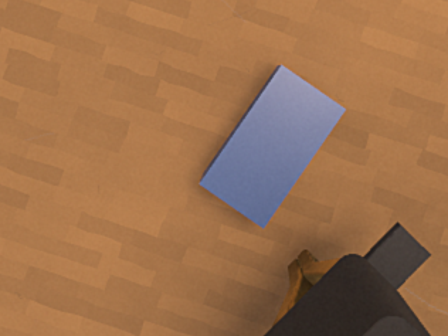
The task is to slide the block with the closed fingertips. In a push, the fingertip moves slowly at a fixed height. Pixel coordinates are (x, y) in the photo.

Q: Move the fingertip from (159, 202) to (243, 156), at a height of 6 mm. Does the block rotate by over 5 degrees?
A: No.

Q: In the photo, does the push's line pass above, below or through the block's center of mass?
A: Through it

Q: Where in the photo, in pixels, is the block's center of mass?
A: (270, 143)

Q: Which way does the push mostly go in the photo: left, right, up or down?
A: right
